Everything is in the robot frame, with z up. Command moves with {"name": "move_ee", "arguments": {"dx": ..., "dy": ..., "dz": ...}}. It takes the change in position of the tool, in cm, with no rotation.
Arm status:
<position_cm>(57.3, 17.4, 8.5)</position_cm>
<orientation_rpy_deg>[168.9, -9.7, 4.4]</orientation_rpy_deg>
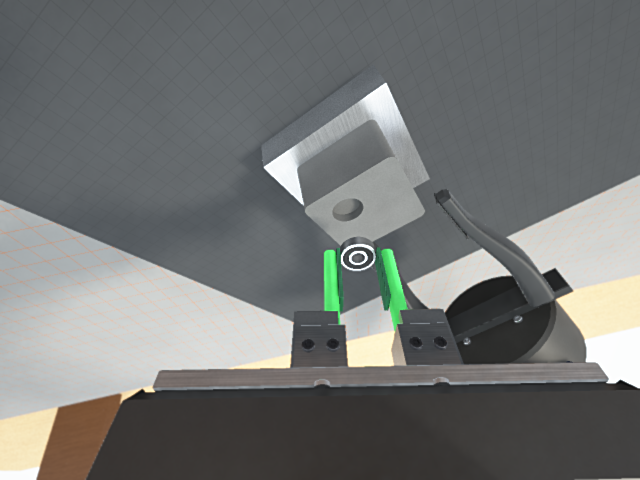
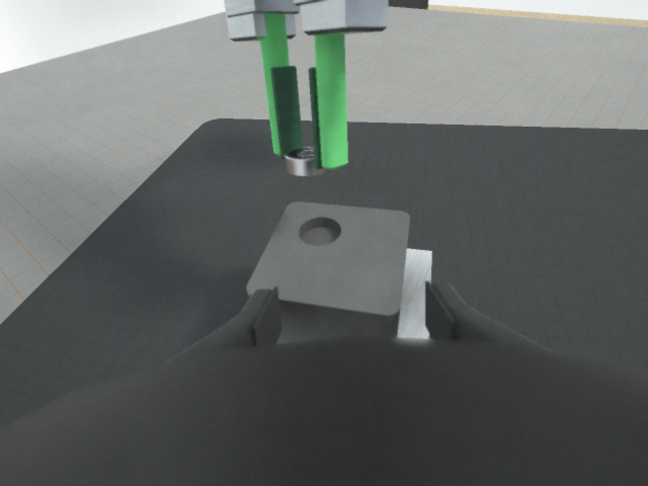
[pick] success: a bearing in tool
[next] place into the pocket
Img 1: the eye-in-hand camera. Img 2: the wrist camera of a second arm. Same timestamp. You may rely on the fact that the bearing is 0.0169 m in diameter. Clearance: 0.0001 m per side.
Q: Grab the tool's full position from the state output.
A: (57.3, 17.4, 8.5)
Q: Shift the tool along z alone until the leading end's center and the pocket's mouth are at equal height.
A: {"name": "move_ee", "arguments": {"dx": 0.0, "dy": 0.0, "dz": -2.8}}
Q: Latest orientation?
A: [168.9, -9.7, 4.4]
